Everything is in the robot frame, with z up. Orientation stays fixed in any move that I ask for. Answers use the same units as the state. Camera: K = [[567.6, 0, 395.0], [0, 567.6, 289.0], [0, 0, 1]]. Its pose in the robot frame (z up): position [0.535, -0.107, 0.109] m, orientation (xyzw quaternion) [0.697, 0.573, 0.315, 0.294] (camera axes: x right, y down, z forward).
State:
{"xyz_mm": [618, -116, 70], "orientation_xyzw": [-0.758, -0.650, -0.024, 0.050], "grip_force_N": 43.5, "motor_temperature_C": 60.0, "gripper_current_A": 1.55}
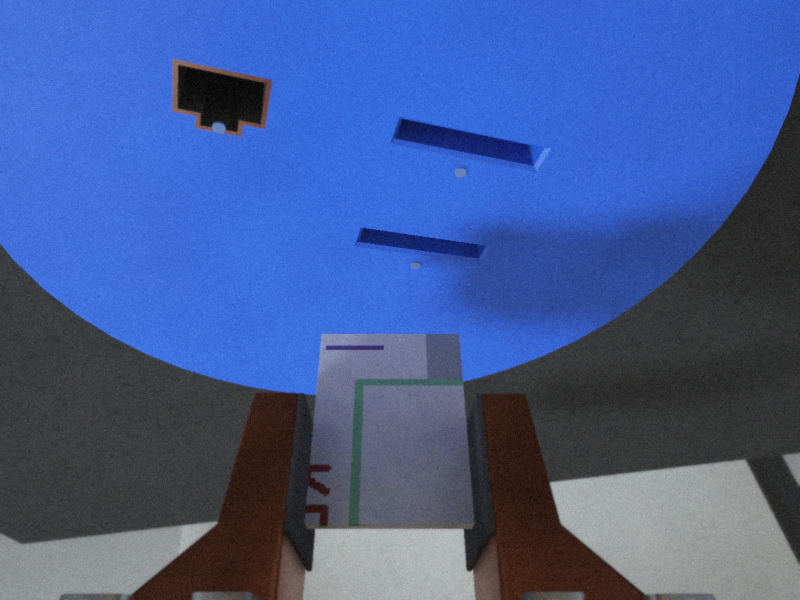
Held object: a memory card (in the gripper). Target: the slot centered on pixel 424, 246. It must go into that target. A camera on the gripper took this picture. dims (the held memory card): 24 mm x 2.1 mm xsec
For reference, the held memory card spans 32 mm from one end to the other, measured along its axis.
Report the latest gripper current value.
1.55 A
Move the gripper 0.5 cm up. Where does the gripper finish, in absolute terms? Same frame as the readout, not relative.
[618, -116, 75]
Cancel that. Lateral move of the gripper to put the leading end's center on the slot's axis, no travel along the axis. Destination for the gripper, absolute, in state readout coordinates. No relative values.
[618, -107, 70]
